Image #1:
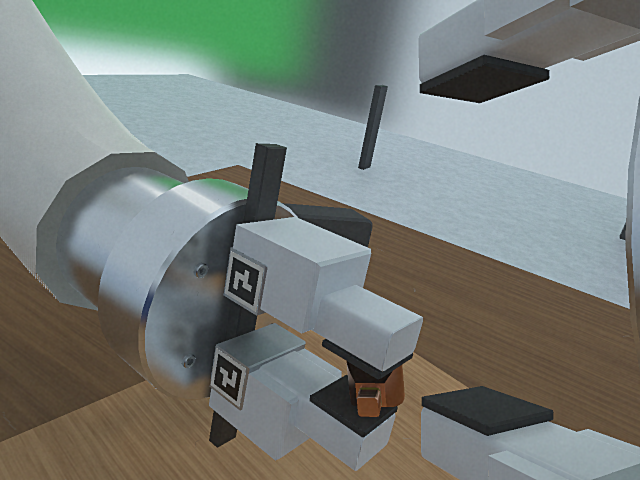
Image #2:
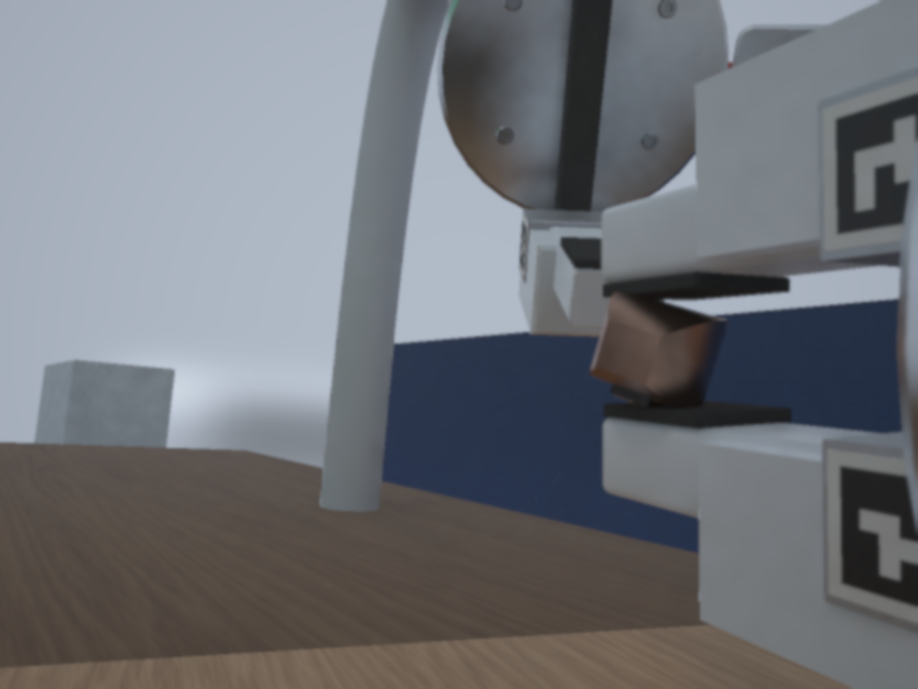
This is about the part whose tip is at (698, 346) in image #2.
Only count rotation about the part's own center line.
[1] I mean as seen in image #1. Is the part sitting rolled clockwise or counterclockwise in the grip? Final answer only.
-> Counterclockwise
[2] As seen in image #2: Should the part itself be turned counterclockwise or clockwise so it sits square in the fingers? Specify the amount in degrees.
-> Counterclockwise, 18.3 degrees
